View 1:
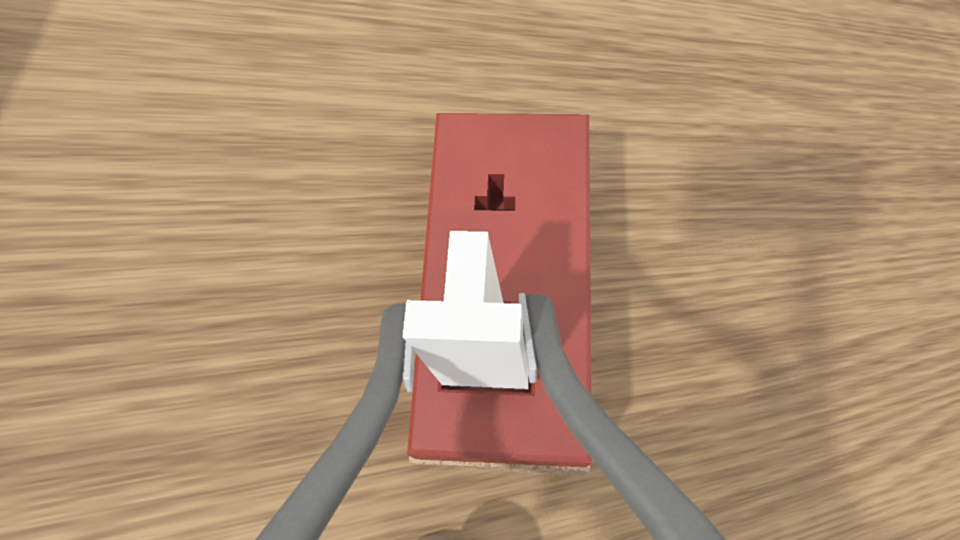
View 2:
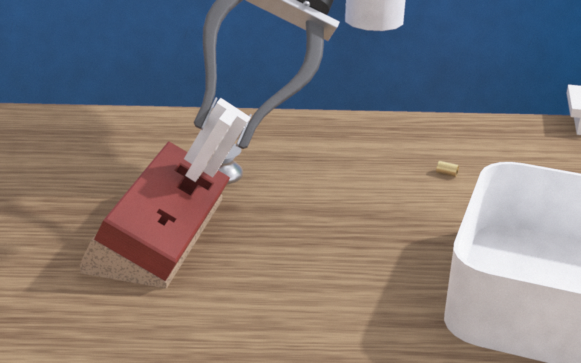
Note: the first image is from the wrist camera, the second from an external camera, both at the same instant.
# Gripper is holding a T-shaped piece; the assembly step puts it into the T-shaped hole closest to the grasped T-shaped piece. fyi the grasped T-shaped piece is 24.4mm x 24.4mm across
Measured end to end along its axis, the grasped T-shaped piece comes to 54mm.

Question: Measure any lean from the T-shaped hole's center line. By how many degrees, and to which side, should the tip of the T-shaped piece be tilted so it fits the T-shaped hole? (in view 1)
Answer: 2.2° to the left

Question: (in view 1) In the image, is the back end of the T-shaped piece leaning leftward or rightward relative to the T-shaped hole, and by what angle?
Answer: Leftward, 2.2°

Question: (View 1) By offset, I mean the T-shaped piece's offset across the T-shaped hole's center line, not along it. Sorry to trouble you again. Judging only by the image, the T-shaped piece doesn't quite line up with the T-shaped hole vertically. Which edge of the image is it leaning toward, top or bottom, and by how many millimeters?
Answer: Bottom, 1.9 mm

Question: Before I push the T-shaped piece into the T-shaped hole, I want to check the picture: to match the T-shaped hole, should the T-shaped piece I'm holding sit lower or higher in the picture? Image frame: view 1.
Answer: higher
